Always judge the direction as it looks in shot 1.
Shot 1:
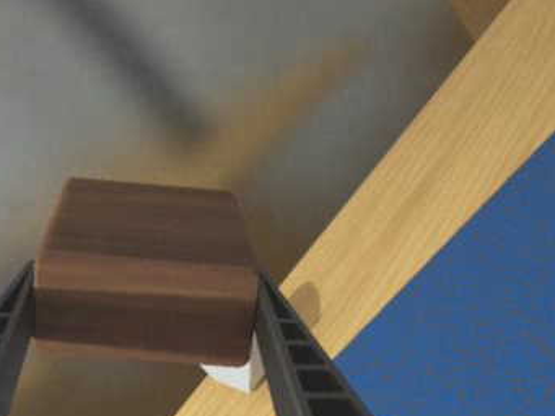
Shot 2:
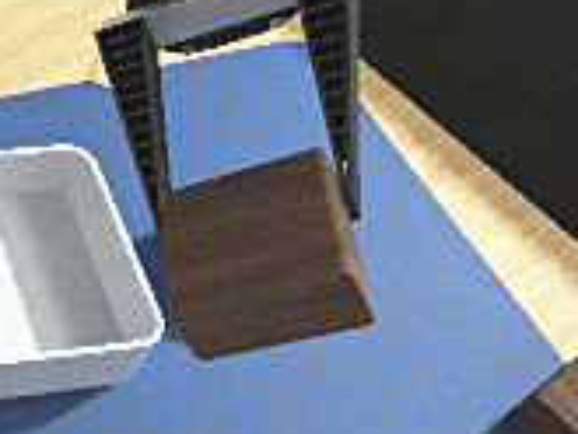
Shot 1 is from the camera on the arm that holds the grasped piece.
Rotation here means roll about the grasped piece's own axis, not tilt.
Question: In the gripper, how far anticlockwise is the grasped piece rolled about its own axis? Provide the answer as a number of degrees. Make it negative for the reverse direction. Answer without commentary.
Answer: -4

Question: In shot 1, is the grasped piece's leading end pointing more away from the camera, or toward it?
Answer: away

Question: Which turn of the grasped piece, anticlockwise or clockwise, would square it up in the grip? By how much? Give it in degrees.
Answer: anticlockwise, 4°
